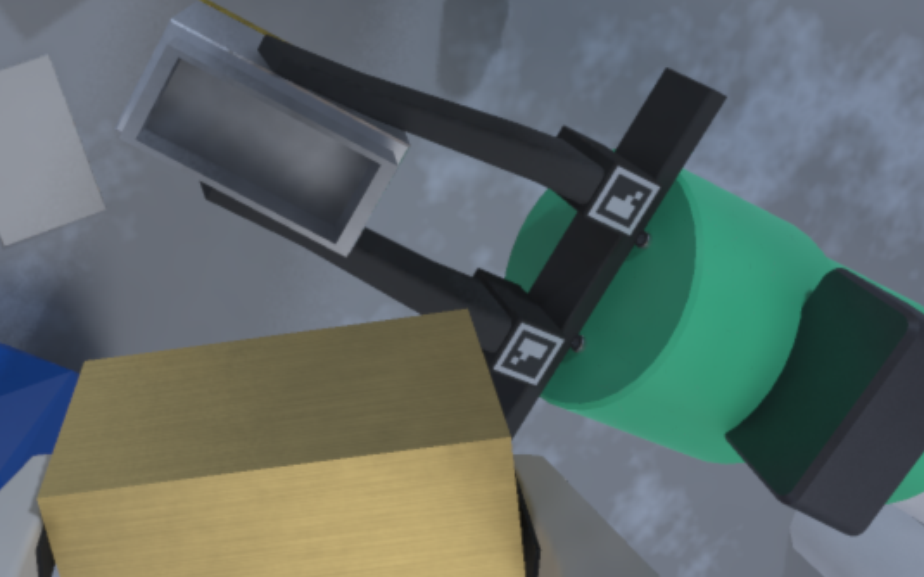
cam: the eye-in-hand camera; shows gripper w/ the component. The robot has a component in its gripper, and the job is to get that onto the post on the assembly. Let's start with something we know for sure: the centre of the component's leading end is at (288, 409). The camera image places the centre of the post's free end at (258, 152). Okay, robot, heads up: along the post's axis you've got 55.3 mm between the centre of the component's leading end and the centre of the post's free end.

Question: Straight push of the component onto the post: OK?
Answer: No. Swing the component's tail end 3 deg to the left and 8 deg toward the viewer, pivoting on its leading end. Roll it 37 deg clockwise, as seen from its tail end. Move the component 12 mm to the left and 28 mm toward the viewer. Then push it straight on.
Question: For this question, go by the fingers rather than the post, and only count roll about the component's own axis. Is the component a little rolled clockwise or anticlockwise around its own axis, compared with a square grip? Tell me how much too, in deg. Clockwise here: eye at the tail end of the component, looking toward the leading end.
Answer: 9 deg anticlockwise
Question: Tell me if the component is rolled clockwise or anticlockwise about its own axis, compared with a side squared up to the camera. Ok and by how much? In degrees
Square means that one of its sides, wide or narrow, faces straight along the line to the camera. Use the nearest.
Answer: 9 deg anticlockwise
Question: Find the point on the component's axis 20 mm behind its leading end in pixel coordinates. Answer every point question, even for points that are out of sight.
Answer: (288, 499)
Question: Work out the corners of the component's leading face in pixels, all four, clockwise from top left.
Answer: (85, 360), (467, 307), (484, 456), (122, 503)
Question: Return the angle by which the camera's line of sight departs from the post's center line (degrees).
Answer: 15
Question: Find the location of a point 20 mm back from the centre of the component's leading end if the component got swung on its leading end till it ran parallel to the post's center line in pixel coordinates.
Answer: (283, 481)
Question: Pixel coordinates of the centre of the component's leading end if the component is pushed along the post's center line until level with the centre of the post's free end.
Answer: (296, 280)
